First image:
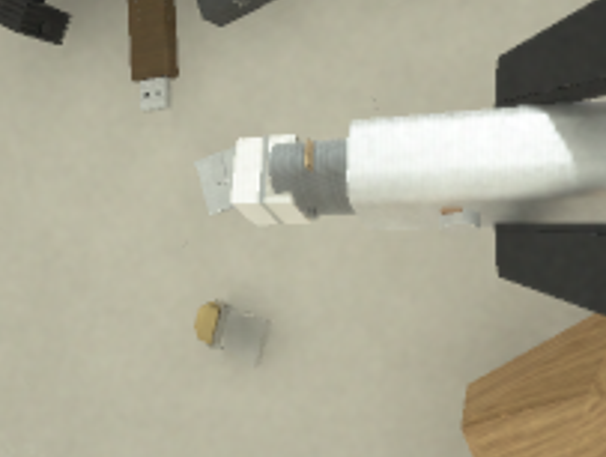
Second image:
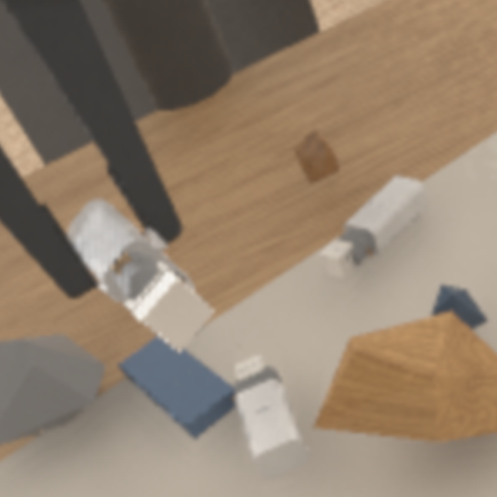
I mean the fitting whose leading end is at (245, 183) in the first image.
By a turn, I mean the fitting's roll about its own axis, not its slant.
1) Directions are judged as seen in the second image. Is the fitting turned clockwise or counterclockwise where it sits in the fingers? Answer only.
counterclockwise

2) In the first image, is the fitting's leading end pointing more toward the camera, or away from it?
away

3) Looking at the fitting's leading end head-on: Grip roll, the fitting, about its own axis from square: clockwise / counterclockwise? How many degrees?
counterclockwise, 18.1°

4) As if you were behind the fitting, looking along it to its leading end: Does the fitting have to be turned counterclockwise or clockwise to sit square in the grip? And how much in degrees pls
counterclockwise, 18.1°
